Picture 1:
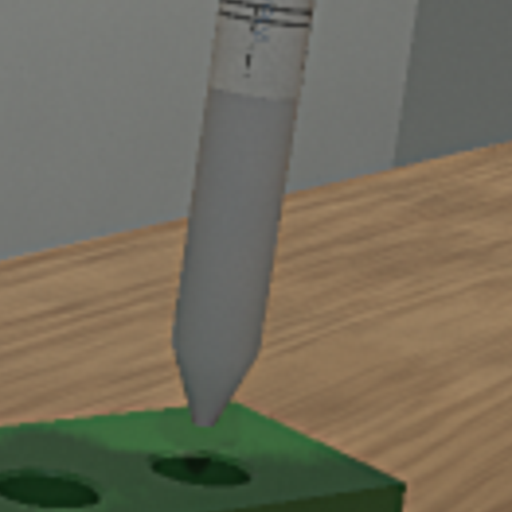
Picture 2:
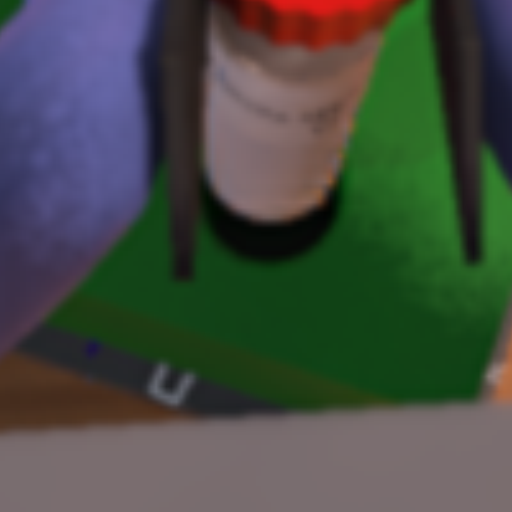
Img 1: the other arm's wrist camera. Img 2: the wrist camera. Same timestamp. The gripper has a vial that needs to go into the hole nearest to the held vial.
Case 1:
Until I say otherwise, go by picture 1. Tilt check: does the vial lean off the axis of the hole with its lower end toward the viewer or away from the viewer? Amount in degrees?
2° toward
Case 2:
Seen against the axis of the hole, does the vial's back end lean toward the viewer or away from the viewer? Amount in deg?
2° away
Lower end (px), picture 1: (203, 423)
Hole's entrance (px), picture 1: (201, 467)
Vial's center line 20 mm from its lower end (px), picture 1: (227, 262)
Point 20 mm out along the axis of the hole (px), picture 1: (222, 308)
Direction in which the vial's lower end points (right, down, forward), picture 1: [-0.15, 0.96, 0.22]
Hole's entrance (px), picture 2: (271, 188)
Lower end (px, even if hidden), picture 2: (268, 172)
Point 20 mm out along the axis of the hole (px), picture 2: (270, 144)
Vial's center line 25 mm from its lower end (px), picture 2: (279, 111)
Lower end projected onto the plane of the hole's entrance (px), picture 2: (269, 184)
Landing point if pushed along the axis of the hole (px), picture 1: (198, 466)
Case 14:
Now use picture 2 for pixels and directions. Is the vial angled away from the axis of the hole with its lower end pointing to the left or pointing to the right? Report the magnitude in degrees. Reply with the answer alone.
2° left
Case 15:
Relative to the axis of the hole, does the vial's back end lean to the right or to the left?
Right
